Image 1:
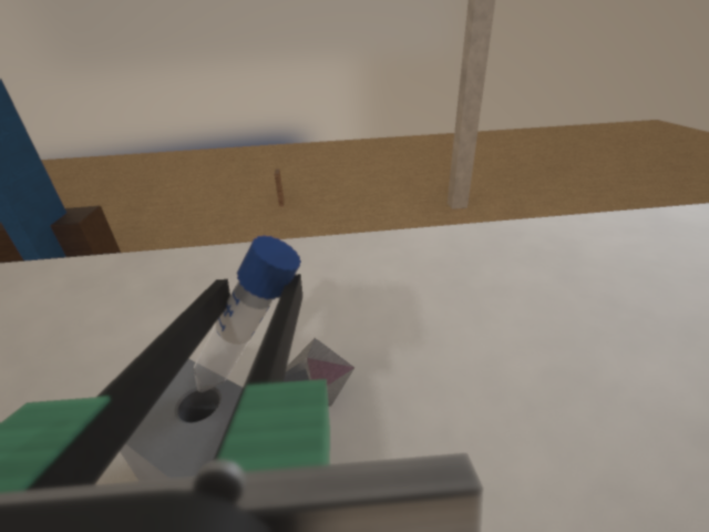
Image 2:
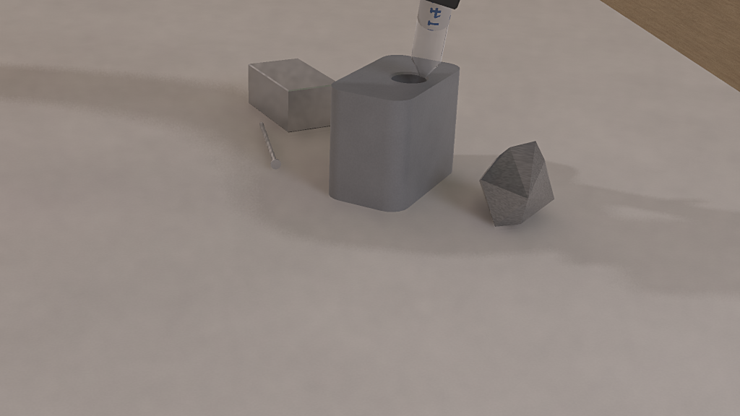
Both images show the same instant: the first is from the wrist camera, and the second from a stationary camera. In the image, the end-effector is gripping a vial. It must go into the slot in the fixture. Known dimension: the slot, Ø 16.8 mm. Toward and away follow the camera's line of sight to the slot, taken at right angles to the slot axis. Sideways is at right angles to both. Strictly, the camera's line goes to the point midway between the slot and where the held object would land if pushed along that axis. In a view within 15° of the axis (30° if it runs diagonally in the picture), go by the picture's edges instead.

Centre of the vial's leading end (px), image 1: (201, 388)
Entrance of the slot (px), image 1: (198, 403)
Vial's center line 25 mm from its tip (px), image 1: (221, 352)
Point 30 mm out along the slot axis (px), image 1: (177, 351)
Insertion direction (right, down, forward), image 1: [0.04, 0.85, 0.53]
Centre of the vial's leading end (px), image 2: (423, 75)
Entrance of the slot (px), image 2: (409, 77)
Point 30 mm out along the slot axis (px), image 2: (412, 15)
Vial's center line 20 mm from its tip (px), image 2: (428, 46)
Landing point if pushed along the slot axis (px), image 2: (422, 77)
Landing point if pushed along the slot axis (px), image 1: (202, 390)
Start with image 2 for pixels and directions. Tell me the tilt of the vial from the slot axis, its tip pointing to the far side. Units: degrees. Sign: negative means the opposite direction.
33
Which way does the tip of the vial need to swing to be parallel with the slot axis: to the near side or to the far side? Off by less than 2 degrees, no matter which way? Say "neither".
Near side
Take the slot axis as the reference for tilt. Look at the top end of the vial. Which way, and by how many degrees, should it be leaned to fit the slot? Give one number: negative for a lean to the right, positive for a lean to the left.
+4°
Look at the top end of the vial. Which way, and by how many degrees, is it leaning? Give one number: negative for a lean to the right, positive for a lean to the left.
-4°
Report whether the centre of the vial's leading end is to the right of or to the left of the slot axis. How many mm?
Right, 6.6 mm
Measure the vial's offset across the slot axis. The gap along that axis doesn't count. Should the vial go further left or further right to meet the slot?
left
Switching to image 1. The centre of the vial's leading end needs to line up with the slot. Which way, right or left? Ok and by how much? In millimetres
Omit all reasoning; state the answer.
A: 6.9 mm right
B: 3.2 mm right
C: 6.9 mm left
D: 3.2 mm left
D
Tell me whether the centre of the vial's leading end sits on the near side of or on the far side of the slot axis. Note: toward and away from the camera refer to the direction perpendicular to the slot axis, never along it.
Far side
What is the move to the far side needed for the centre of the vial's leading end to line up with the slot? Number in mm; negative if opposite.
-5.9
